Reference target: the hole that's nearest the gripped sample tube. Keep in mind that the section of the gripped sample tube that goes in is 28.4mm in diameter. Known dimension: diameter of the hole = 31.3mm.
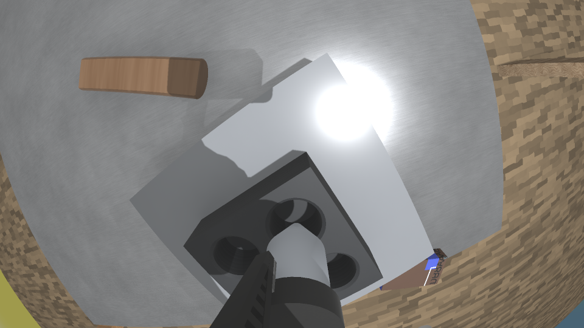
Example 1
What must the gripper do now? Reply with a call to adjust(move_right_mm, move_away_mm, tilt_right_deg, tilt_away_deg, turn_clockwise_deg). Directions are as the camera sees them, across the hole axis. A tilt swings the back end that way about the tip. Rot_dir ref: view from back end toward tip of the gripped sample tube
adjust(-0.4, -0.6, 2, -1, 0)
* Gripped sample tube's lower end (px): x=296, y=228
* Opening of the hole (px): x=295, y=225
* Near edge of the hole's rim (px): x=294, y=201
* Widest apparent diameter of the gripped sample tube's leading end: 12 px
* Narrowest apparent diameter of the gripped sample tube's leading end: 11 px
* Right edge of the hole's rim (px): x=322, y=224
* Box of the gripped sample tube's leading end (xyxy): [290, 222, 302, 233]
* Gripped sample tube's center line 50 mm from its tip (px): x=294, y=289
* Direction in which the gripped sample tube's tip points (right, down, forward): [0.03, -0.27, 0.96]
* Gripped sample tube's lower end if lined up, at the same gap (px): x=295, y=227
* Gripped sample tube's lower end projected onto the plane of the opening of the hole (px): x=296, y=226
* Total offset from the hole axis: 0.8 mm
